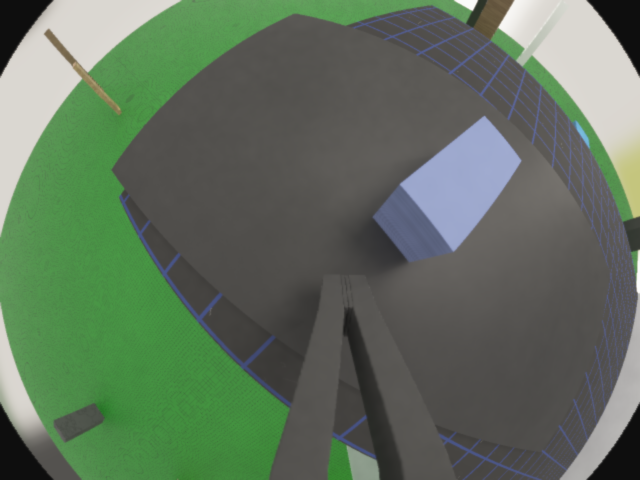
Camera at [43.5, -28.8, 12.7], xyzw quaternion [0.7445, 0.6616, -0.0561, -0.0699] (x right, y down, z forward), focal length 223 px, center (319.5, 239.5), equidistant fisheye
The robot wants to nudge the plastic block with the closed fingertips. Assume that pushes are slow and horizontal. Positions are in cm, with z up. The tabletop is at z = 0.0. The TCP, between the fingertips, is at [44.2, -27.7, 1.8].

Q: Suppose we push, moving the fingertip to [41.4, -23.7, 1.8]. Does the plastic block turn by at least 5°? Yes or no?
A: No
